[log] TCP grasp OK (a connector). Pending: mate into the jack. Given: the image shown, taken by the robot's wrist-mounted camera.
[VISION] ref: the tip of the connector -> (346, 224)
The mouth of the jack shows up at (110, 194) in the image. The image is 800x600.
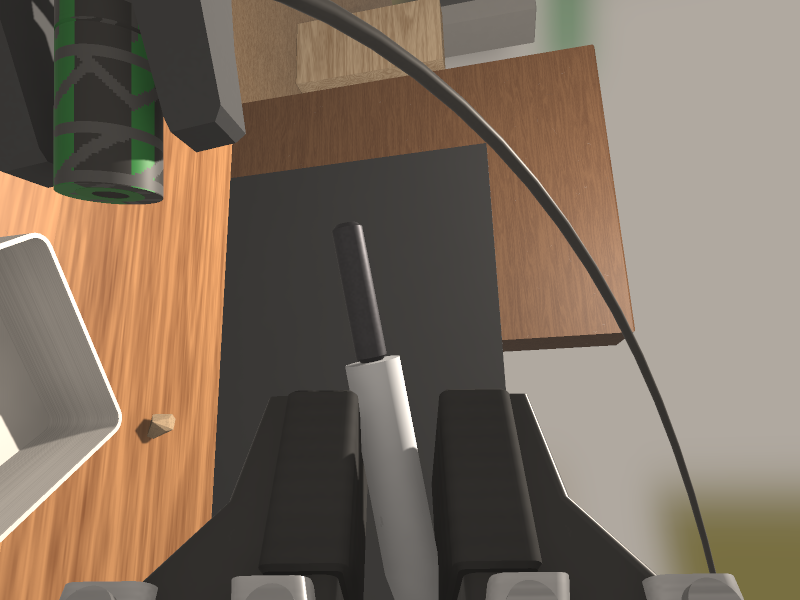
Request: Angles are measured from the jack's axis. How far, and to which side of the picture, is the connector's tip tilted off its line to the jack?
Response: 10° to the left

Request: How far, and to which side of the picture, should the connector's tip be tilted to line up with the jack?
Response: 10° to the right

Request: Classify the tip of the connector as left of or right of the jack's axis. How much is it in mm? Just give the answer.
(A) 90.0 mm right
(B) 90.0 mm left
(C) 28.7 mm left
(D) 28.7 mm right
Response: D

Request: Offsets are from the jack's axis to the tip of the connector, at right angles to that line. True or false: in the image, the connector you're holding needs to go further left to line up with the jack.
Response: True

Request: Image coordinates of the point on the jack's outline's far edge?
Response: (114, 198)

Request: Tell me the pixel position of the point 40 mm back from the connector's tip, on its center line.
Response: (404, 529)

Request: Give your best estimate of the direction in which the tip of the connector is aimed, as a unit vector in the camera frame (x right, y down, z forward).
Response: [-0.19, -0.98, 0.02]

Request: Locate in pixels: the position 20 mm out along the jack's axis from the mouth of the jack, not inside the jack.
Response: (110, 351)

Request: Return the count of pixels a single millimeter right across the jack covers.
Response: 8.9

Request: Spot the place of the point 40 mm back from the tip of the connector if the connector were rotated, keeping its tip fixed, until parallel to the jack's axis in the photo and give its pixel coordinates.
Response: (348, 536)

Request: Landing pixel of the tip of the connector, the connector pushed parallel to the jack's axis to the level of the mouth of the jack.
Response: (345, 194)
